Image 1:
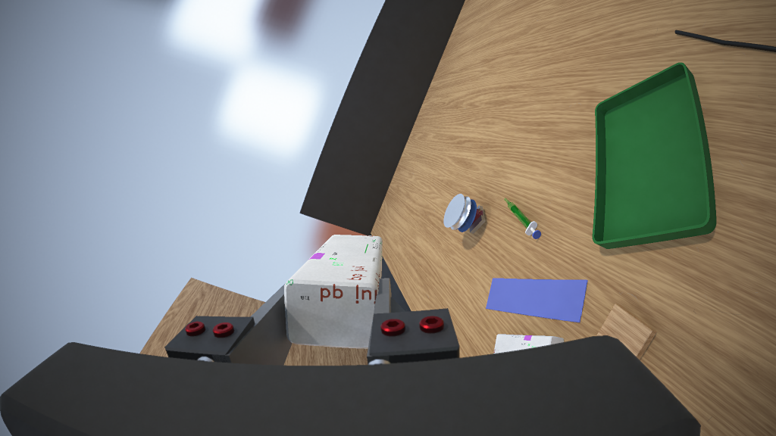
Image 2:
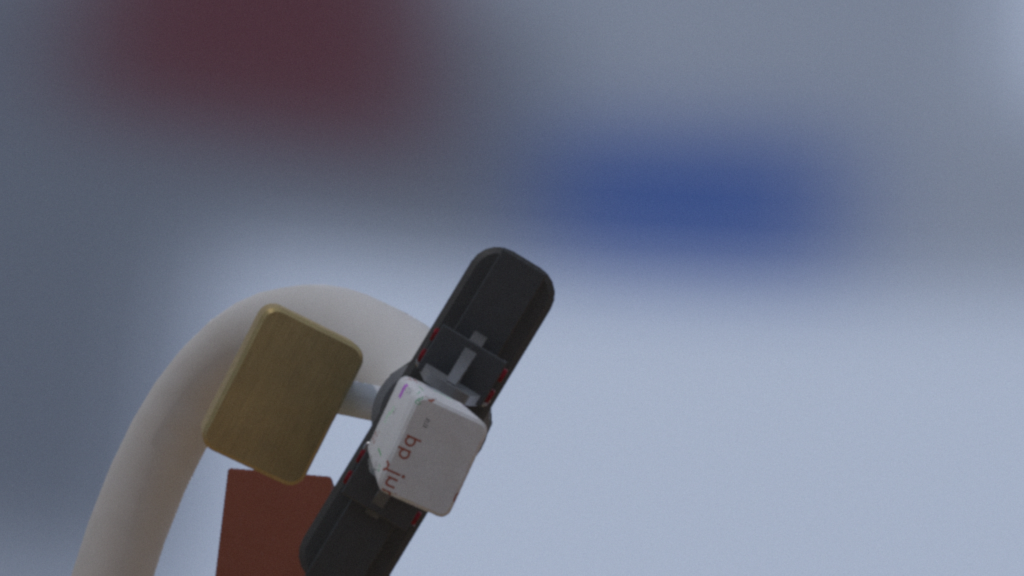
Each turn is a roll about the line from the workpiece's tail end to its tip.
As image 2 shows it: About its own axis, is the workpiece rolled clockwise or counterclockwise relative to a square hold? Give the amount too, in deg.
6.3 deg counterclockwise
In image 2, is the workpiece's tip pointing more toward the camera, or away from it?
toward
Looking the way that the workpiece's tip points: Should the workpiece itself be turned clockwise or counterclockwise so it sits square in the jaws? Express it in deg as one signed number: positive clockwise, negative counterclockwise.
-6.3
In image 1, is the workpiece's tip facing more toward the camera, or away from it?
away
